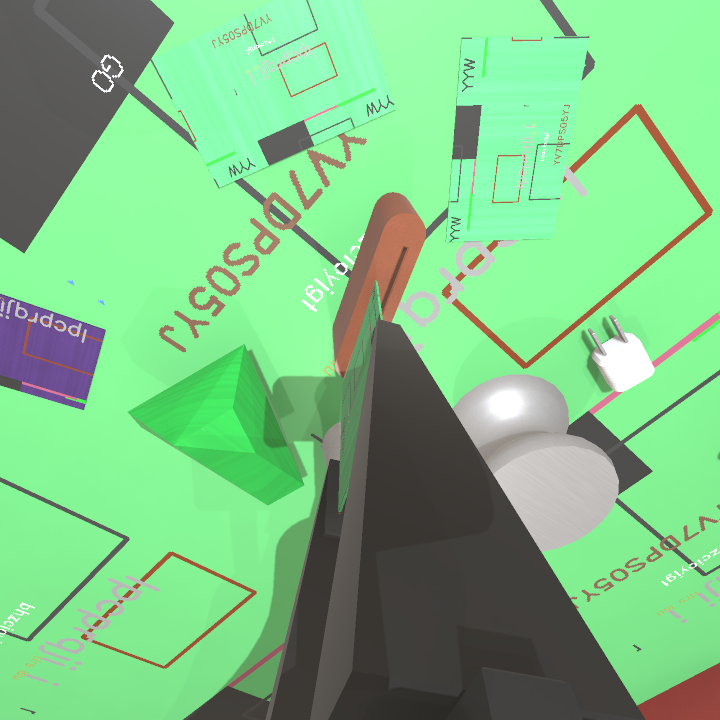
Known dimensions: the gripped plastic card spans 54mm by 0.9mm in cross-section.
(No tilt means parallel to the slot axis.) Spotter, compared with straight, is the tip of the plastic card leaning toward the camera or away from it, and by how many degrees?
Away from the camera, 4.5°

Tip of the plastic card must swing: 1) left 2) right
1

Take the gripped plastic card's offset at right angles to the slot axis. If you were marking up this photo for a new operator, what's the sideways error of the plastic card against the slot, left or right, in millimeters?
Left, 13.6 mm

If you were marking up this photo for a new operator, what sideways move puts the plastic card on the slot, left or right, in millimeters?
Right, 13.6 mm

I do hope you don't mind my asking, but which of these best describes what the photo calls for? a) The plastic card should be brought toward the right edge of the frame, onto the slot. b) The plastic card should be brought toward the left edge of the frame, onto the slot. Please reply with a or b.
a

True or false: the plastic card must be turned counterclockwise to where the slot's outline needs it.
False

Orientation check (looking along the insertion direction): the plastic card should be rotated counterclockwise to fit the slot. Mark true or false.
False

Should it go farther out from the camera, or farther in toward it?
Farther in toward the camera, 11.4 mm.

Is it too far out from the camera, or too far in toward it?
Too far out from the camera, 11.4 mm.

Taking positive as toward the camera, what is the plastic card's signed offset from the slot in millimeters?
-11.4 mm
